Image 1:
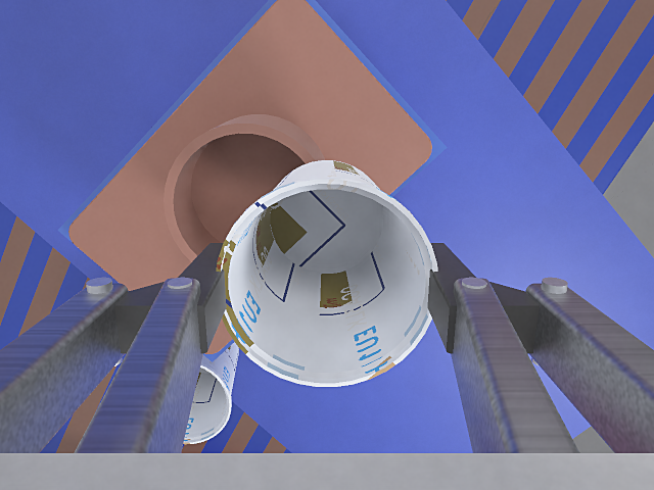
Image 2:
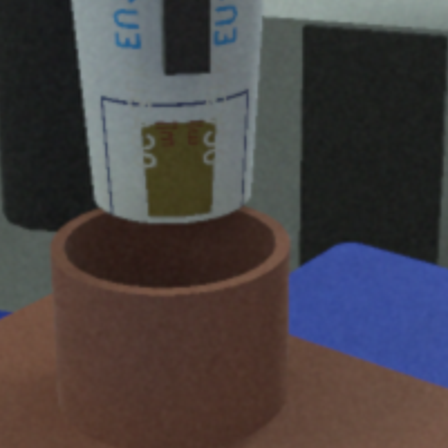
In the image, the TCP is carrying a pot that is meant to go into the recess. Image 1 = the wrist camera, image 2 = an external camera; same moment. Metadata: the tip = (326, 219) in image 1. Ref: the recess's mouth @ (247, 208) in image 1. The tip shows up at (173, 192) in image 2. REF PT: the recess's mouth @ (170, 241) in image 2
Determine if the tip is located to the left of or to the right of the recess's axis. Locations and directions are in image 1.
Right
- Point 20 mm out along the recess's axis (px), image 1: (237, 224)
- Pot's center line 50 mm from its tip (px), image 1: (326, 274)
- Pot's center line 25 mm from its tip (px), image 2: (170, 95)
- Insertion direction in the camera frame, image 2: [-0.01, 0.95, 0.31]
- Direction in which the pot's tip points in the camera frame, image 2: [0.00, 0.95, 0.31]
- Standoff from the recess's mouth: 0.0016 m
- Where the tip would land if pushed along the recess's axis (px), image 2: (173, 198)
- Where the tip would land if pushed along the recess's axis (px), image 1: (326, 218)
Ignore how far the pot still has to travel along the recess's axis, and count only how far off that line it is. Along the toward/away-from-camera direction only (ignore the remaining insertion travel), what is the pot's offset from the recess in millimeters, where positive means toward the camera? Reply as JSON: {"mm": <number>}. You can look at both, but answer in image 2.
{"mm": -25.8}
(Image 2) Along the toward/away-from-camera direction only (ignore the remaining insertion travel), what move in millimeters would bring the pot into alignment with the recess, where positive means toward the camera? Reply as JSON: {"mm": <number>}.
{"mm": 25.8}
